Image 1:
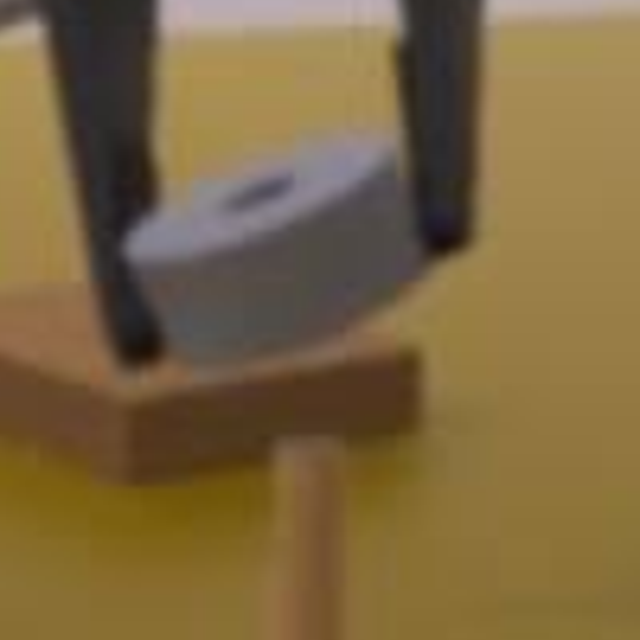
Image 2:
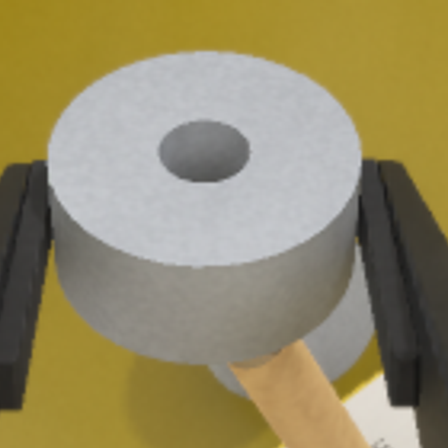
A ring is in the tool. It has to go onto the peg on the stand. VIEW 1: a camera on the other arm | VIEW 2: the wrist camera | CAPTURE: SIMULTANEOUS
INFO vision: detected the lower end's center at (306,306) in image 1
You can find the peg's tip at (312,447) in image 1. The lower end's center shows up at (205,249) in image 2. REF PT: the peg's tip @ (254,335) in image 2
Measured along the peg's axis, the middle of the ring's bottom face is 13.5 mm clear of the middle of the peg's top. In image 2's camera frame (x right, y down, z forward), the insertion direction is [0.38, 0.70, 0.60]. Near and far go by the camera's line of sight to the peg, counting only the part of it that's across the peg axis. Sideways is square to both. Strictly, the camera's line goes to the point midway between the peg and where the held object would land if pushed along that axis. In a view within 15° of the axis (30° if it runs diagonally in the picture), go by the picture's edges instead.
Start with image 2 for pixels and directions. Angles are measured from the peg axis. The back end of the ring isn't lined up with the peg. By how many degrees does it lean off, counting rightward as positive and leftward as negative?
+23°
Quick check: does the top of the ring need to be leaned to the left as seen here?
Yes.
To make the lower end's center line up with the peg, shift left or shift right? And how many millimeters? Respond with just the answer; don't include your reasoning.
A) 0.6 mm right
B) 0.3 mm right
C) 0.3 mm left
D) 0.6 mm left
D
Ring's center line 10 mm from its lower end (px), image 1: (265,210)
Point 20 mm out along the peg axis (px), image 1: (315,239)
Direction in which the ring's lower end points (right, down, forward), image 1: [0.34, 0.88, 0.33]
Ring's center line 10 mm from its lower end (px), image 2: (204,165)
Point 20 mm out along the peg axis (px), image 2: (167,206)
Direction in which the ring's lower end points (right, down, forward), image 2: [0.00, 0.82, 0.57]
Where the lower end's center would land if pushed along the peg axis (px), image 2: (261,334)
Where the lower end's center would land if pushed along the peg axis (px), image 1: (304,446)
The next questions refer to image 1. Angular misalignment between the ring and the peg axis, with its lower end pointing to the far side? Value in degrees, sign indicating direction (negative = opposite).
4
